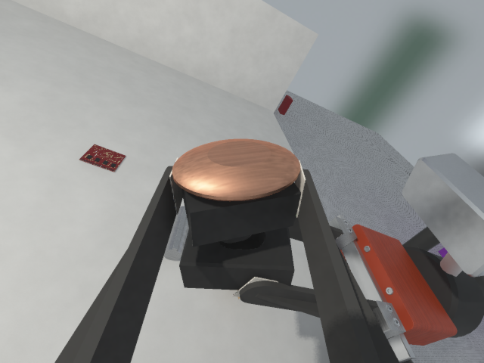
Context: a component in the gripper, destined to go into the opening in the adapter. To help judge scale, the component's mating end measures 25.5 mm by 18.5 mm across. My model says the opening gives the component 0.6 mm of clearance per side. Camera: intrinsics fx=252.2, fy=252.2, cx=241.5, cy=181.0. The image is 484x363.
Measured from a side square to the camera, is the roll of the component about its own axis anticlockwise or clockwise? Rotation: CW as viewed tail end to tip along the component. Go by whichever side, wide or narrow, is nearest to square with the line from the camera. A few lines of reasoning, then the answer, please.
Across its tip, its midline runs from (216, 234) to (251, 228)
Square to the camera, that would run from (216, 230) to (252, 232)
So it's rolled about 20° anticlockwise
So: Anticlockwise

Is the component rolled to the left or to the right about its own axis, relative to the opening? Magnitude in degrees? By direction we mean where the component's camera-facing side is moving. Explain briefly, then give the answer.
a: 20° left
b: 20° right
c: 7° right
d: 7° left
Across its tip, its midline runs from (216, 234) to (251, 228)
Matched to the opening, that would run from (216, 230) to (252, 232)
So it's rolled about 20° to the right
So: b

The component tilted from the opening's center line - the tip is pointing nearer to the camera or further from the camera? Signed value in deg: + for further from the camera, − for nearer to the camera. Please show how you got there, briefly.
If it were straight, the component would be seen about 41° from end-on
It's seen about 41° from end-on
Its tail end leans 41 - 41 = 0°
So: 0

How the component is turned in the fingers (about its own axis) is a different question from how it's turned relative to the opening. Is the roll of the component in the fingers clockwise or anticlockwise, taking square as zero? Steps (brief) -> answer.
Across its tip, its midline runs from (216, 234) to (251, 228)
Square in the fingers, that would run from (216, 230) to (252, 232)
So it's rolled about 19° anticlockwise
So: Anticlockwise

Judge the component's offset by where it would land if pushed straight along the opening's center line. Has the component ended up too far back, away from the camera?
No
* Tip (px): (234, 231)
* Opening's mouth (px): (240, 233)
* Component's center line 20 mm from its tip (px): (236, 204)
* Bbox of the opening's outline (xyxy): [216, 220, 265, 248]
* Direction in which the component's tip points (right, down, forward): [-0.07, 0.78, 0.62]
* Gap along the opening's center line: 3.5 mm
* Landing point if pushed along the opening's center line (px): (234, 235)
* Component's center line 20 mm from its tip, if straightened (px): (234, 204)
